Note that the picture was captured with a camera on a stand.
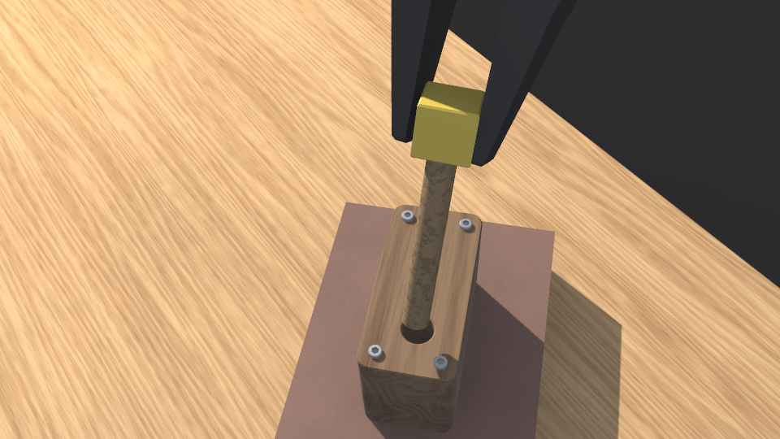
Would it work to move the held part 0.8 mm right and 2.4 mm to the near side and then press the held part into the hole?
No. That move goes the wrong way. Swing the held part's back end 8° left and 19° to the near side, pivoting on its tip. Move the held part 0.8 mm right and 2.4 mm to the far side. Then slide it straight in.
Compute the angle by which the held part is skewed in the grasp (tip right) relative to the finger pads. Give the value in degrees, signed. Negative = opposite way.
0
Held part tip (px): [415, 320]
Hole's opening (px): [418, 328]
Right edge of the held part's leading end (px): [428, 322]
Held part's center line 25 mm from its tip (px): [426, 253]
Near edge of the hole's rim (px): [418, 343]
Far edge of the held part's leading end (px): [414, 311]
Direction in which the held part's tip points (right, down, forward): [-0.11, 0.83, 0.55]
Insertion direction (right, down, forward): [0.03, 0.60, 0.80]
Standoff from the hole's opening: 9.2 mm
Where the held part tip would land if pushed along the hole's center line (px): [415, 335]
